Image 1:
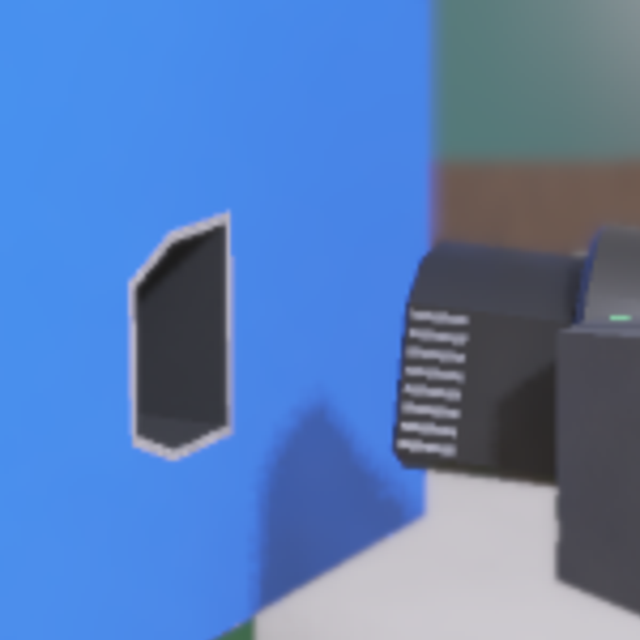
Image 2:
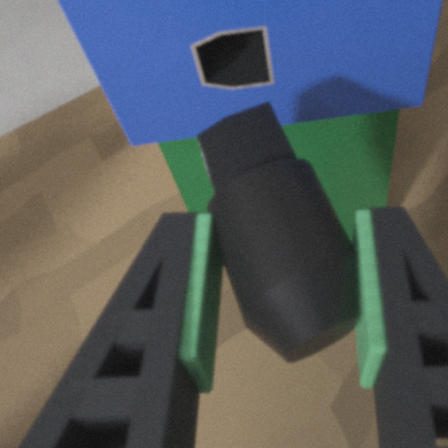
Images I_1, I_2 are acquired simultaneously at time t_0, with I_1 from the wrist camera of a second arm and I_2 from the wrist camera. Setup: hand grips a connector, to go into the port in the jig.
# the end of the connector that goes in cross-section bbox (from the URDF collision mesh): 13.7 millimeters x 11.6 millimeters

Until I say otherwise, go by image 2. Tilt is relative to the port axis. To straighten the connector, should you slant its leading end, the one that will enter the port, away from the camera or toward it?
away
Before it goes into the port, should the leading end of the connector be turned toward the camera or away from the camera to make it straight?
away
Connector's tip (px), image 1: (412, 359)
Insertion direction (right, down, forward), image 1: [-0.88, -0.12, 0.45]
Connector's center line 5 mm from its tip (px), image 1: (490, 369)
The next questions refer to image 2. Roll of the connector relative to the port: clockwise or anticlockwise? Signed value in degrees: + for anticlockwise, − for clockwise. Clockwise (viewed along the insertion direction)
-3
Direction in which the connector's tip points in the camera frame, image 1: [-0.98, -0.13, 0.17]
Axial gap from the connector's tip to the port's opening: 17.0 mm
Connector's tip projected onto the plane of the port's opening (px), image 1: (179, 331)
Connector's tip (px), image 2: (235, 136)
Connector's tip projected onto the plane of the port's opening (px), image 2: (231, 58)
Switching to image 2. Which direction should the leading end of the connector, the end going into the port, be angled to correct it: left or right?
right
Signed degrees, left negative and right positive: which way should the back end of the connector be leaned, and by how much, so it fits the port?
-17°
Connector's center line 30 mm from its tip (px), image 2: (317, 327)
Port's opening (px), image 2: (233, 61)
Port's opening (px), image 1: (182, 343)
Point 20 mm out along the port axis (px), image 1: (457, 376)
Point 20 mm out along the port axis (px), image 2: (239, 155)
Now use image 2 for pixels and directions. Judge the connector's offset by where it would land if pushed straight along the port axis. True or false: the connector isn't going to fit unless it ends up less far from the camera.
False
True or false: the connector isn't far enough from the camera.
True
